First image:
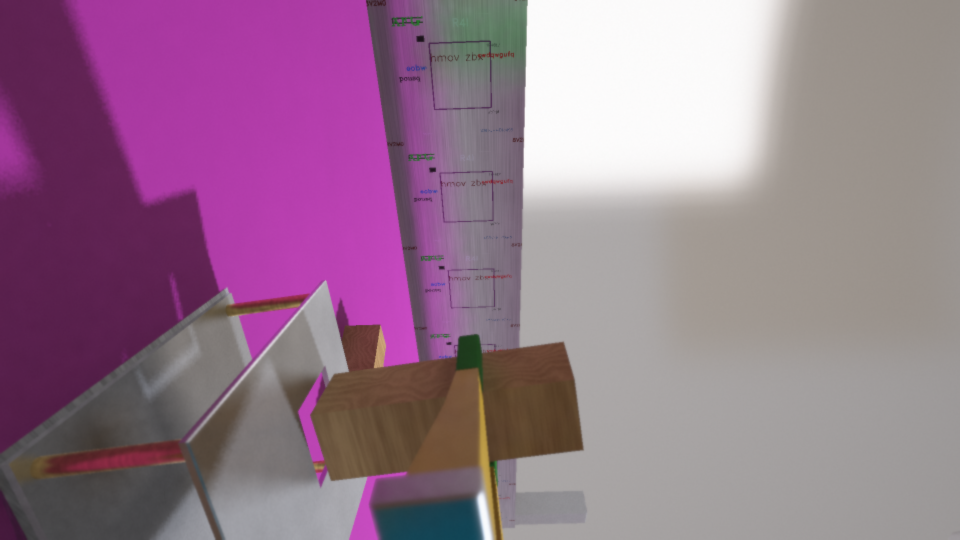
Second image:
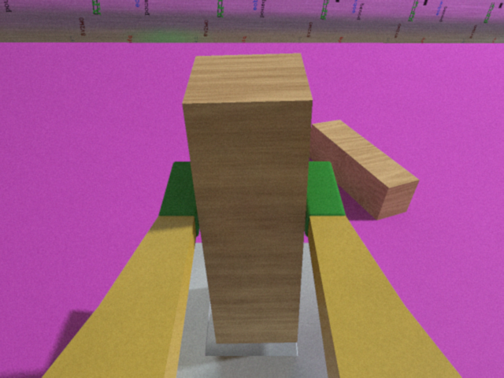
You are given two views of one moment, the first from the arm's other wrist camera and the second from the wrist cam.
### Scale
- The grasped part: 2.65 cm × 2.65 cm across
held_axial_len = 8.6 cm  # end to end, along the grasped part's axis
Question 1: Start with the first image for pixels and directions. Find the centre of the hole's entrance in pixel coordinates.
(322, 423)
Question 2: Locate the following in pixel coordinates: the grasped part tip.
(332, 425)
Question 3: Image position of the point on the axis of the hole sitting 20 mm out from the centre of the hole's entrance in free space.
(378, 416)
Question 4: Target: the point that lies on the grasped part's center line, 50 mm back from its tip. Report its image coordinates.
(470, 406)
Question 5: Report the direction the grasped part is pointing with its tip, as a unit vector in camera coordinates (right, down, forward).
[-0.99, 0.15, 0.08]
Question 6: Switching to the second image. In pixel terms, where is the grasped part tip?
(256, 309)
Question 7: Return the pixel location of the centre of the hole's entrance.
(251, 316)
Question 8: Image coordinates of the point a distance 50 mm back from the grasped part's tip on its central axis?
(252, 198)
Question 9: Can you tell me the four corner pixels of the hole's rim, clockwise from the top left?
(211, 283), (291, 283), (297, 355), (204, 355)
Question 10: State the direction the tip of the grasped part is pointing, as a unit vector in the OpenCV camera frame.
[0.03, 0.79, 0.61]
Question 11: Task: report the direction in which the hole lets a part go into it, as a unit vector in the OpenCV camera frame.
[0.00, 0.81, 0.59]
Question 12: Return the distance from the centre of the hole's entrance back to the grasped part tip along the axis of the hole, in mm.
3 mm
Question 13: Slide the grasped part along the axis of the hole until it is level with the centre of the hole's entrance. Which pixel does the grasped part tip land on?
(256, 314)
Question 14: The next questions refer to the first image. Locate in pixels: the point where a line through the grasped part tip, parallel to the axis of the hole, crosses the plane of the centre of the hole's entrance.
(325, 425)
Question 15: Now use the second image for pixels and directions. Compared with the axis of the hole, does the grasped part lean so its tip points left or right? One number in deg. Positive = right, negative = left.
+2
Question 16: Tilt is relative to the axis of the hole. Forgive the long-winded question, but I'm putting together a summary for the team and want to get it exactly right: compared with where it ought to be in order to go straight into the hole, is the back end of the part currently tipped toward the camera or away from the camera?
Toward
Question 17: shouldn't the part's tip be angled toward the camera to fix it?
yes
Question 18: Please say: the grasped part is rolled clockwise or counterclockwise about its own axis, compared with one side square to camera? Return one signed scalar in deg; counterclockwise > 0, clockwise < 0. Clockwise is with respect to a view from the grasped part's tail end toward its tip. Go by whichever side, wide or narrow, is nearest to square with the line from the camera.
-1
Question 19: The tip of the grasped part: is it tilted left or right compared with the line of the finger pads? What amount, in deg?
right, 2°
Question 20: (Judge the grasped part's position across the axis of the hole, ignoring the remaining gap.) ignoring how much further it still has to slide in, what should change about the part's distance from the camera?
make it closer
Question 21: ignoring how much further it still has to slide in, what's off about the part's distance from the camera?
it's too far
